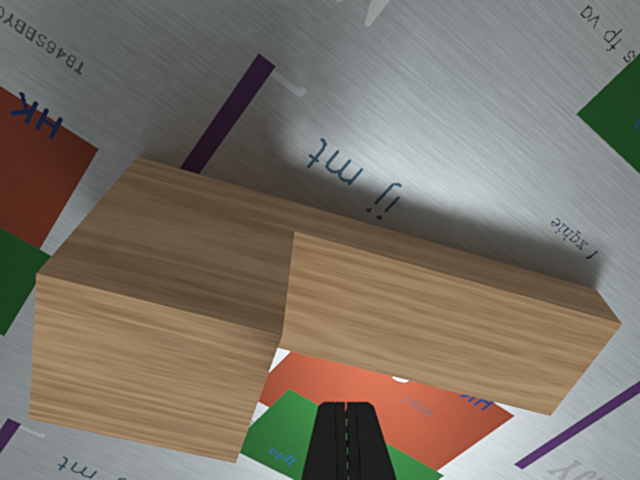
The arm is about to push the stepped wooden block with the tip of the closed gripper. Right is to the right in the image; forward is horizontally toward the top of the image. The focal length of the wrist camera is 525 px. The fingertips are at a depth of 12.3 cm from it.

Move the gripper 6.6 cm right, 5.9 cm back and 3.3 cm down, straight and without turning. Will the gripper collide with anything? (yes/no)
no
